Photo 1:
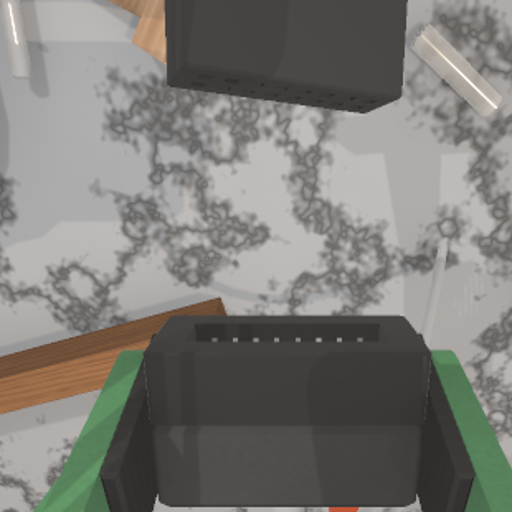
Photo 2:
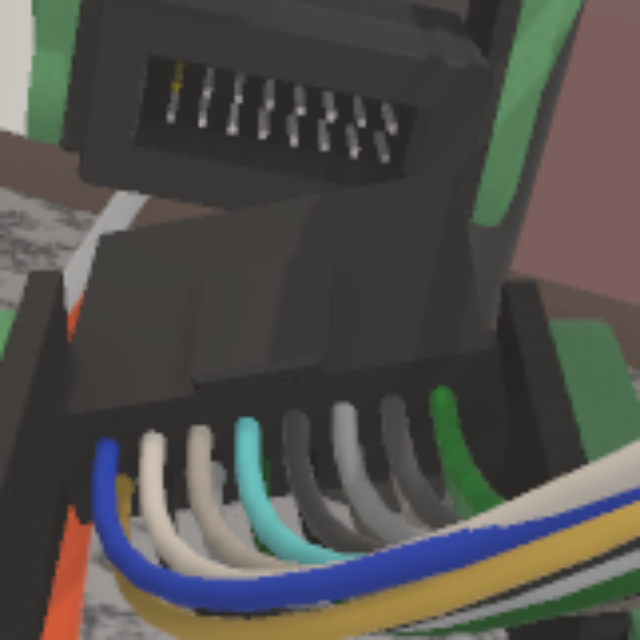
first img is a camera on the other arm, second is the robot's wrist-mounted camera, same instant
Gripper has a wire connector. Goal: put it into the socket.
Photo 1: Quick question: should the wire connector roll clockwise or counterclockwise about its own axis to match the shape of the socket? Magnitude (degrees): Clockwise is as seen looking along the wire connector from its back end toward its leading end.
clockwise, 24.0°
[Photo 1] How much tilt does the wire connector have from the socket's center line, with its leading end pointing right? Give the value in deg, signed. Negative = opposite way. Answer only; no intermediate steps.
-0.9
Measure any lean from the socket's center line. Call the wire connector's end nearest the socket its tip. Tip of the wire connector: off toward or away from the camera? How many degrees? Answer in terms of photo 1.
Toward, 9.3°
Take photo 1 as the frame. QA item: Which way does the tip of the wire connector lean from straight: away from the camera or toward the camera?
The tip leans 9.3° toward the camera.
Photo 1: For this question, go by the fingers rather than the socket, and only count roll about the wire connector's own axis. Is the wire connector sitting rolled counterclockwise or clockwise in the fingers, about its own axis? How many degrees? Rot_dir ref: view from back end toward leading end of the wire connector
counterclockwise, 13.4°
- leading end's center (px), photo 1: x=287, y=93
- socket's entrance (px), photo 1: x=287, y=331
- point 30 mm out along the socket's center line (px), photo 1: x=287, y=90
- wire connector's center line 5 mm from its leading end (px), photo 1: x=288, y=46
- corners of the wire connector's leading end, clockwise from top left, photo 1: x=184, y=65, x=401, y=99, x=365, y=114, x=167, y=87
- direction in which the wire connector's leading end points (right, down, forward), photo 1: [-0.02, 0.97, 0.24]
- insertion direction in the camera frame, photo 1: [0.00, 0.92, 0.39]
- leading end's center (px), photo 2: x=287, y=249
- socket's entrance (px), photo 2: x=282, y=128
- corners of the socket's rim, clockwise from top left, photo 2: x=146, y=53, x=434, y=110, x=410, y=198, x=132, y=145
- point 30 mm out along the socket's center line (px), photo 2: x=287, y=249
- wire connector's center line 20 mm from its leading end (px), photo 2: x=278, y=413
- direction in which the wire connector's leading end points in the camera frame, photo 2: [0.05, -0.62, 0.78]
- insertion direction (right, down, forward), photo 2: [0.00, -0.49, 0.87]
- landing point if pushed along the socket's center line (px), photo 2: x=281, y=129
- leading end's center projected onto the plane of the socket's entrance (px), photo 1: x=287, y=331
